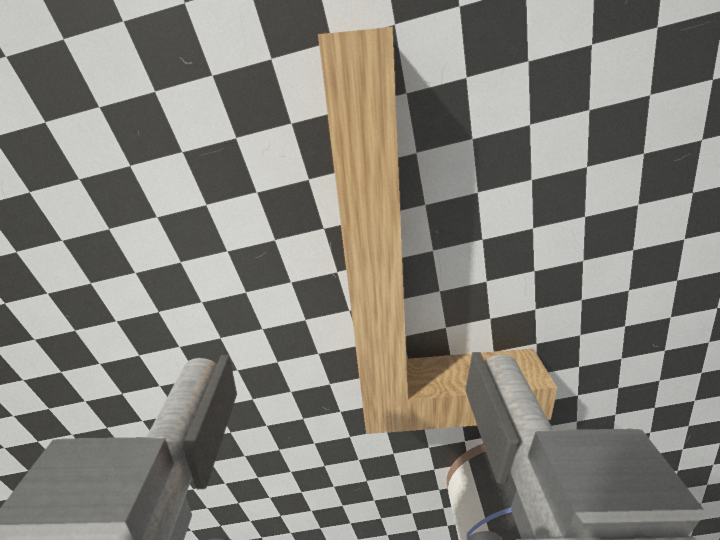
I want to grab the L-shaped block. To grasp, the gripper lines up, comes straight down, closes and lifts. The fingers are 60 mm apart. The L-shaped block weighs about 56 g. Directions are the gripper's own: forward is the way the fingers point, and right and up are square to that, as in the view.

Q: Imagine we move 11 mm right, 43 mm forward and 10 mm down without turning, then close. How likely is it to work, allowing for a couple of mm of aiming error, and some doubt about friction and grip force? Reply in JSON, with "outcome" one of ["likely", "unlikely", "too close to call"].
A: {"outcome": "likely"}

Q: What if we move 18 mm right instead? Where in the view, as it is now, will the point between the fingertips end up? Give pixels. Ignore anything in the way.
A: [422, 371]

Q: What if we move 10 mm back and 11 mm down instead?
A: [352, 434]
